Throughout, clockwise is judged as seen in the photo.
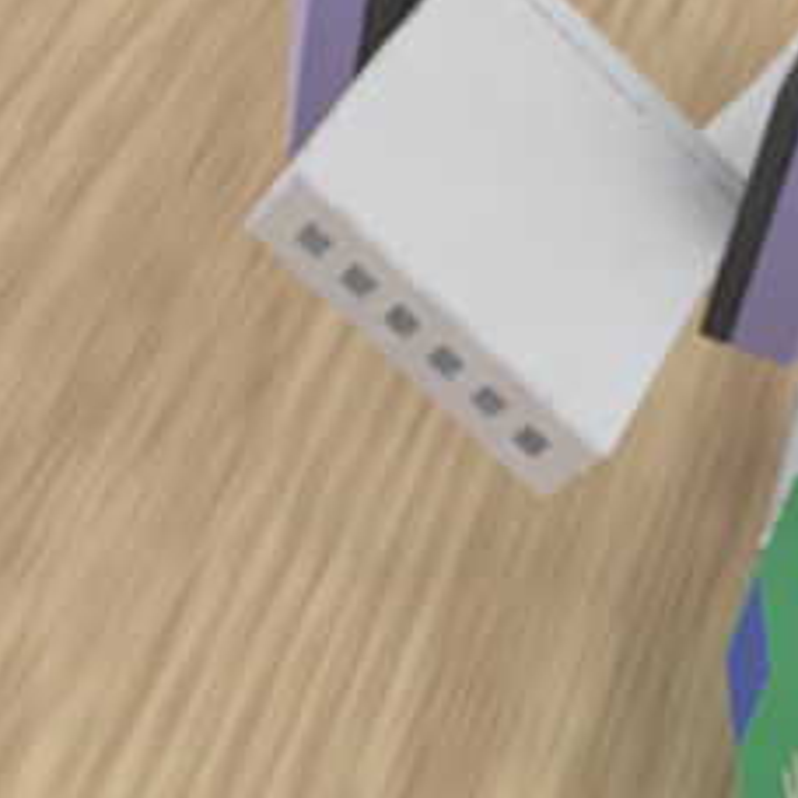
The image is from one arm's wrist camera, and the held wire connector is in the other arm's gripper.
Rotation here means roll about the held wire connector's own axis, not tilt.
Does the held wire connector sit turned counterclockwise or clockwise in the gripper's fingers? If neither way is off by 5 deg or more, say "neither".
clockwise
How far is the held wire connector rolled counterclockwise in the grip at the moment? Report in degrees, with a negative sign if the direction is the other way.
-28
